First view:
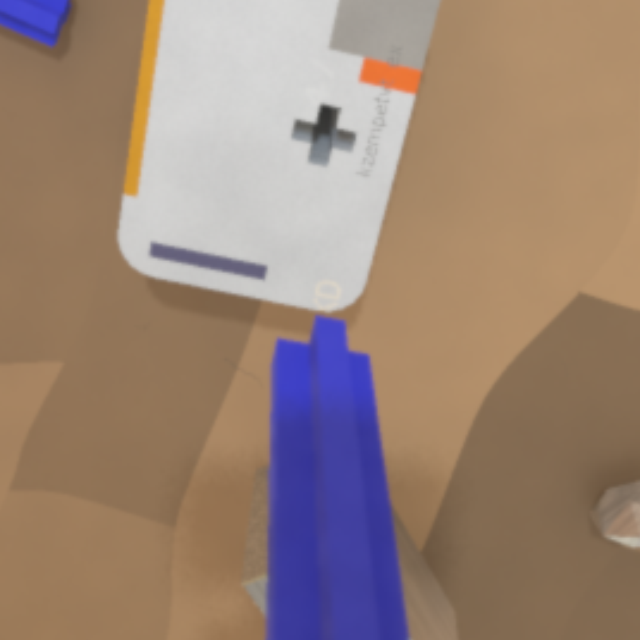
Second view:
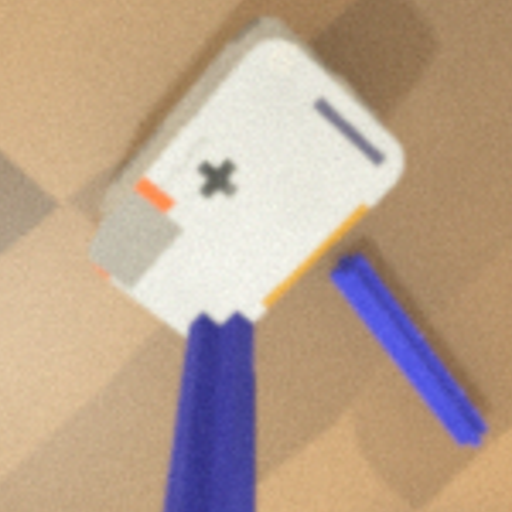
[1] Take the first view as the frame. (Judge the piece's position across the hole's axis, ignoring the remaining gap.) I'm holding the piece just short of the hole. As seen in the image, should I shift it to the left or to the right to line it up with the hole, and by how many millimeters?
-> To the left, 1.4 mm
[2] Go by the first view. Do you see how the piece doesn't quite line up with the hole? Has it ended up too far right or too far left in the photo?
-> It's ended up too far right.
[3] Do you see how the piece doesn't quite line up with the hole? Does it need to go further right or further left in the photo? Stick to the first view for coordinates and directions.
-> It needs to go further left.
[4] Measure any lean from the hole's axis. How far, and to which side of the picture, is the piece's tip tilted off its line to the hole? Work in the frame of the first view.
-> 3° to the left
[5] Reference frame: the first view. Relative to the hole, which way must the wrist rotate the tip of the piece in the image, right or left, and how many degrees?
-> Right, 3 degrees
